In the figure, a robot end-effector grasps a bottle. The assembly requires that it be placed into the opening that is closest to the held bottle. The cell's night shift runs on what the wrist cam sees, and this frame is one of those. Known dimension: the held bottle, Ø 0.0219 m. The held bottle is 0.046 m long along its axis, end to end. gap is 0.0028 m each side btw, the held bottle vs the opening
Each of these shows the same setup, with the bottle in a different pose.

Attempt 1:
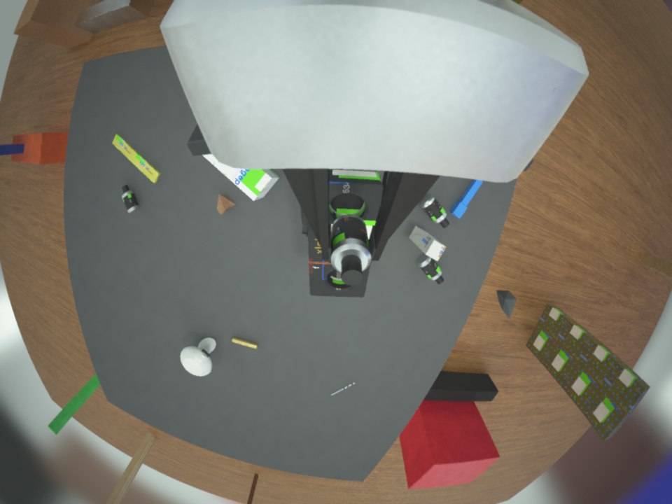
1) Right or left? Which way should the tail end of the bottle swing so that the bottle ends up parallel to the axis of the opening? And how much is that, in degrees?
0°
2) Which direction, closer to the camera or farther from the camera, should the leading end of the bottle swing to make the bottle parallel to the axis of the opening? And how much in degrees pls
closer, 2°
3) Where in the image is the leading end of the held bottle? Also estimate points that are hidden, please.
x=349, y=227

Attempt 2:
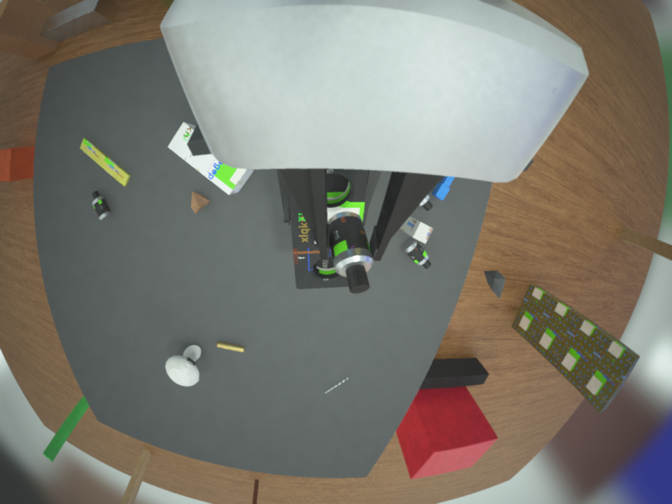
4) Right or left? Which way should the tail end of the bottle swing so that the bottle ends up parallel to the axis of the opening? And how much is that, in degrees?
left, 1°
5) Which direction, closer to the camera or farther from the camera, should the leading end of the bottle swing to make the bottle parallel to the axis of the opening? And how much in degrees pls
farther, 17°
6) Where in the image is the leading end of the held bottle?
x=343, y=221

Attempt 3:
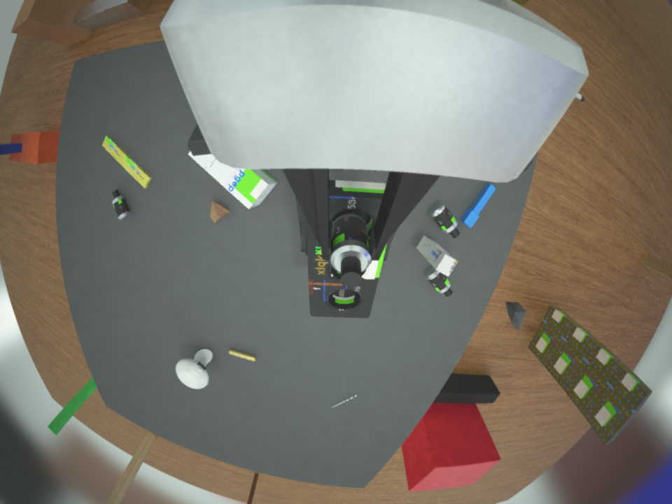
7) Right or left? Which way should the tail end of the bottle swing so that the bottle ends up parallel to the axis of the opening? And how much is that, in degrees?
right, 1°
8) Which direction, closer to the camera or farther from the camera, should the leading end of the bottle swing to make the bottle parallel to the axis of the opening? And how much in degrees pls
0°
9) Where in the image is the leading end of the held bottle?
x=349, y=226

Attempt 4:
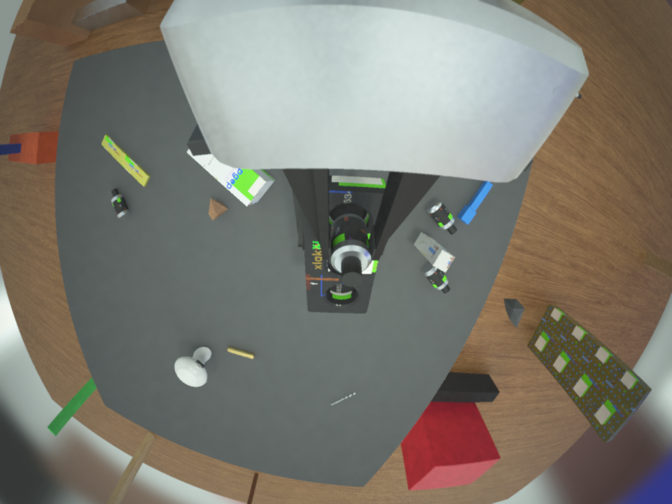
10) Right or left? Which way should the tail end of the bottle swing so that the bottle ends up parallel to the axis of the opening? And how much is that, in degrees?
0°
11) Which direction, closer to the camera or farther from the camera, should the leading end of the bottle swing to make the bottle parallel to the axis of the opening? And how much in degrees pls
0°
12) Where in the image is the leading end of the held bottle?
x=349, y=226

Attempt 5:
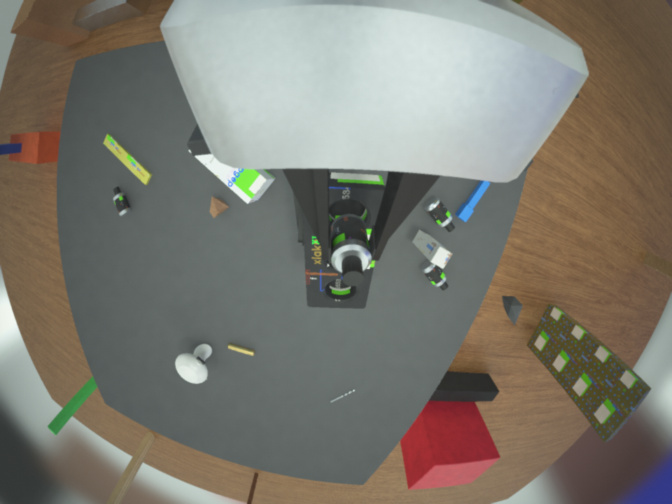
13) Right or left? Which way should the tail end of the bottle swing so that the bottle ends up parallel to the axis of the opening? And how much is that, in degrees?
left, 1°
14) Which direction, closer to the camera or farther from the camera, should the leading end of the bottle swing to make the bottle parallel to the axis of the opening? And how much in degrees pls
closer, 1°
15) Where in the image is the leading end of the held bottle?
x=348, y=226

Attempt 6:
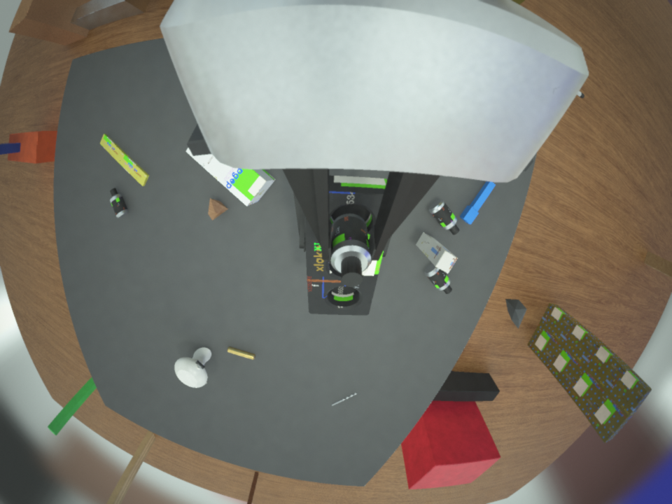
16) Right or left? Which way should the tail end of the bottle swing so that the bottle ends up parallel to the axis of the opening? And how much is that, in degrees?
0°
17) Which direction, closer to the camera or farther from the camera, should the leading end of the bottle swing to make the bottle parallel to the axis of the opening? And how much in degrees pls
0°
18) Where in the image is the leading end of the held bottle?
x=349, y=226

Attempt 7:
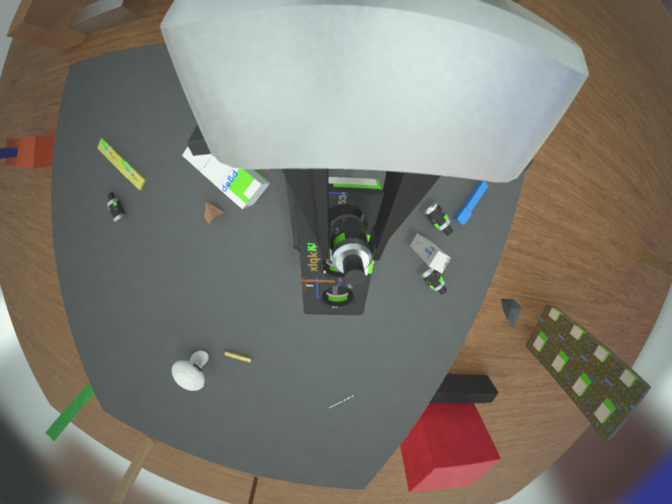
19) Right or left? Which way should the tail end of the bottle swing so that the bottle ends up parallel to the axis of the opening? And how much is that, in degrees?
left, 3°
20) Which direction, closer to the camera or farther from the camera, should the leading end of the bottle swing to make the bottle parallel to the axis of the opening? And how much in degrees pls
closer, 2°
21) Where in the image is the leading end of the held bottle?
x=346, y=227

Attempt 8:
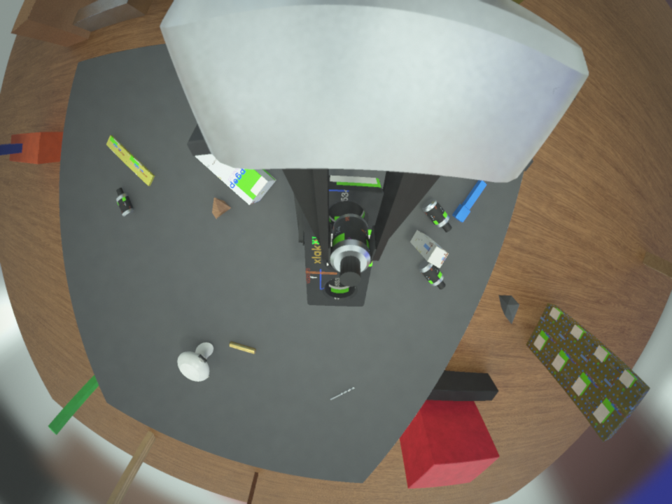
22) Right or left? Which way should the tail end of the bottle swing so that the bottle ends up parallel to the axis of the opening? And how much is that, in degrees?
right, 2°
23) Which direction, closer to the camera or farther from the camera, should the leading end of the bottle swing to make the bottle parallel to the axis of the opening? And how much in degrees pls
0°
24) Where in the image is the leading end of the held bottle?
x=350, y=226
